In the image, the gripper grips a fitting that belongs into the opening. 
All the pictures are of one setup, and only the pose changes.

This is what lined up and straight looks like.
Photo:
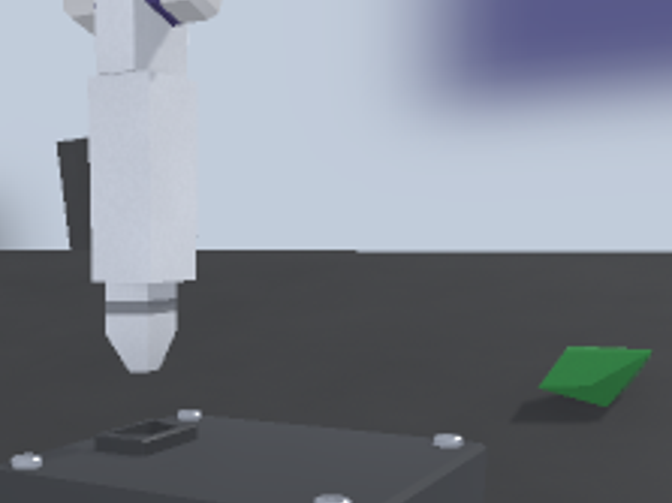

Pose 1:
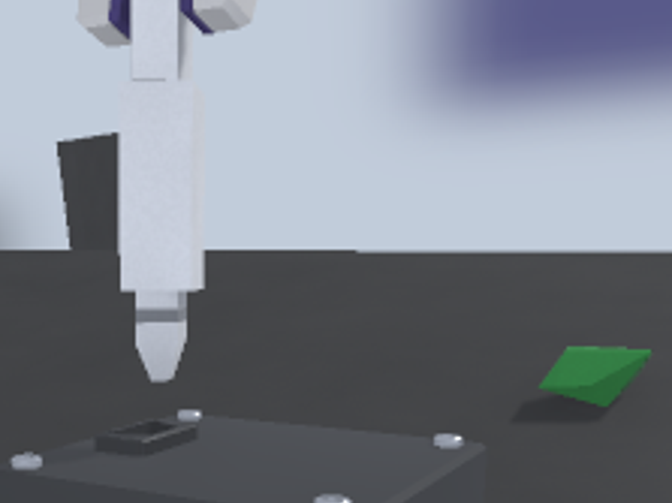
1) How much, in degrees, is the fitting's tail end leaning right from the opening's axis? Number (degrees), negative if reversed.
1
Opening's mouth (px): x=146, y=429

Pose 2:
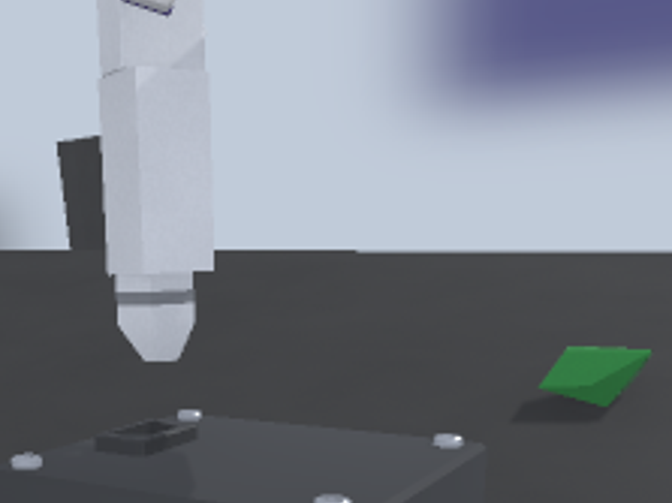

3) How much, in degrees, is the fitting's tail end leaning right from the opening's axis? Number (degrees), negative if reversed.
-2
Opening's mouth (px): x=146, y=429

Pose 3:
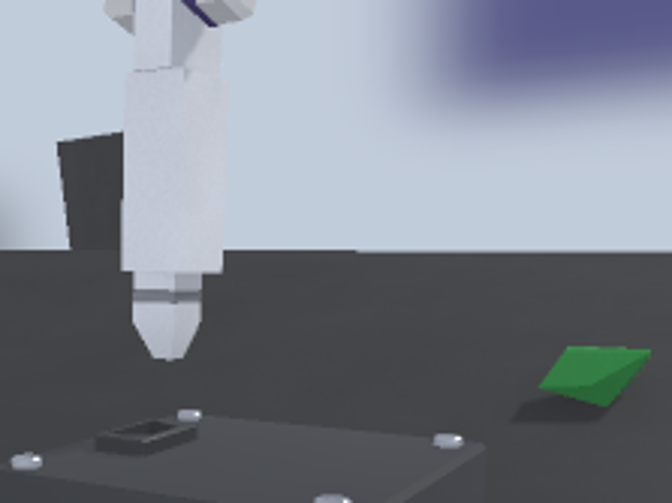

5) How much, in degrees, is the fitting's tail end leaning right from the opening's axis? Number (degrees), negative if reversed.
2
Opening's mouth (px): x=146, y=429

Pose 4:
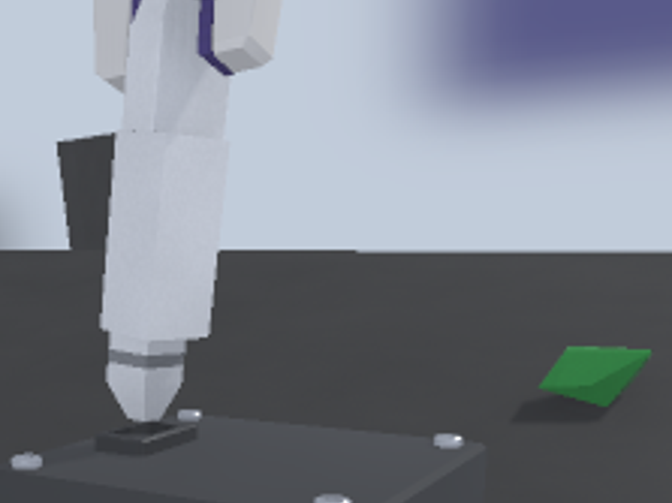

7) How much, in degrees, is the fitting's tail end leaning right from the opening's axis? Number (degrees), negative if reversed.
6
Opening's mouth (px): x=146, y=429

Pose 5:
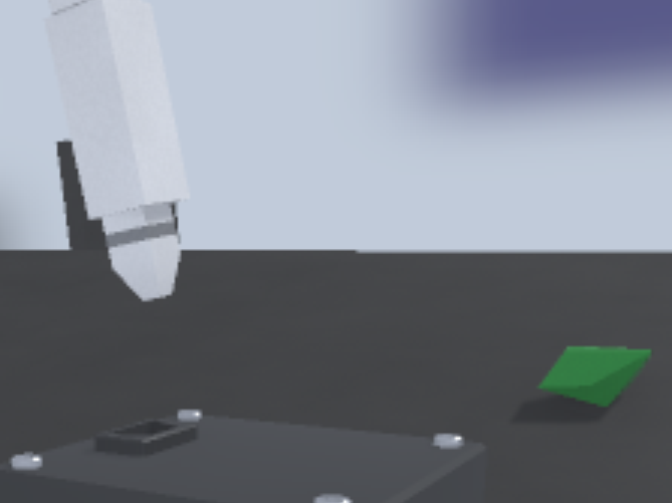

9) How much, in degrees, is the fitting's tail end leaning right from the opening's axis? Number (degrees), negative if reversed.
-12
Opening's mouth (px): x=146, y=429

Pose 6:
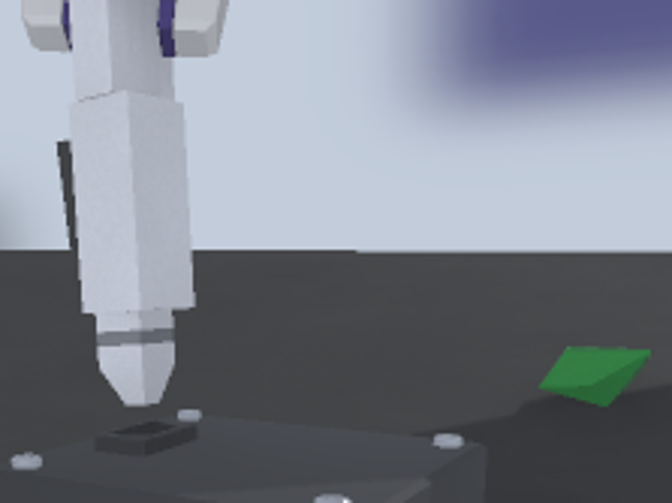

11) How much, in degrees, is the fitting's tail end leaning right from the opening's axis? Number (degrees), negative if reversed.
-3
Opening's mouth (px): x=146, y=429

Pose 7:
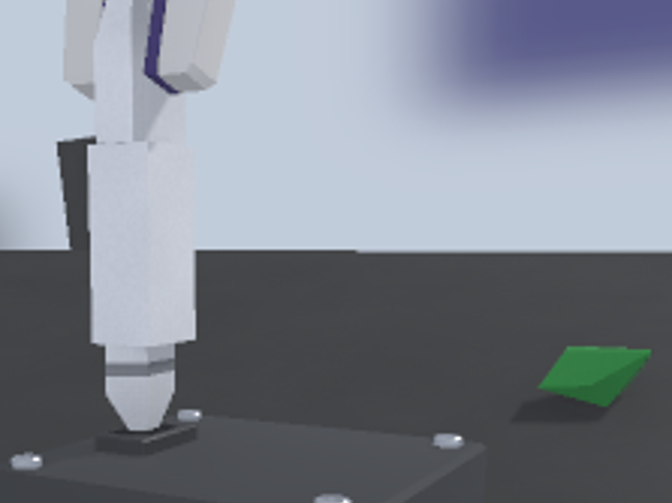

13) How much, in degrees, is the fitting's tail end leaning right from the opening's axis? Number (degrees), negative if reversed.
0
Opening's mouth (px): x=146, y=429
